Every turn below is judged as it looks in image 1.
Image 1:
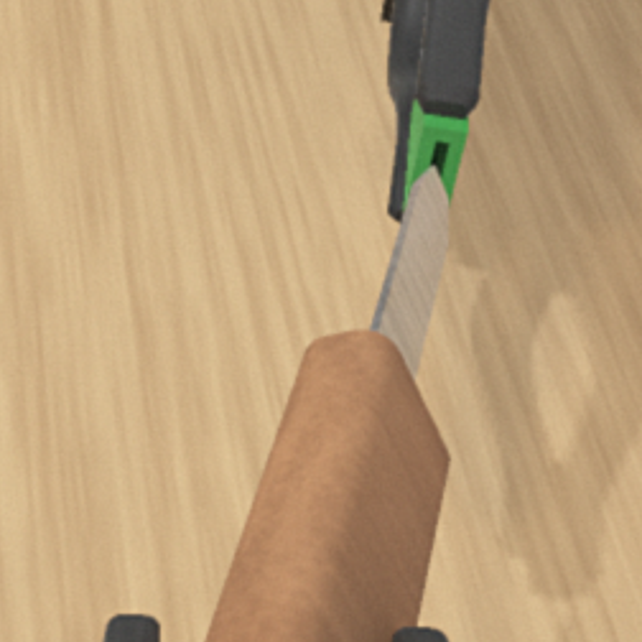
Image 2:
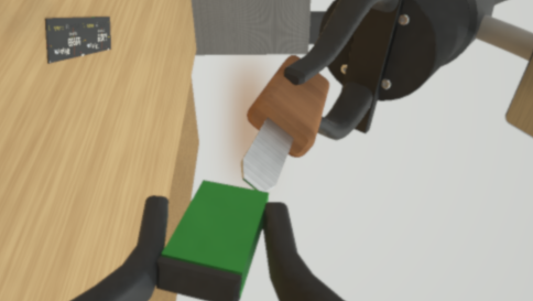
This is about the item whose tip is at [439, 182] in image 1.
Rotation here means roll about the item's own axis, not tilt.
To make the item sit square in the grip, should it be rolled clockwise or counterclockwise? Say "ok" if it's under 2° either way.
clockwise
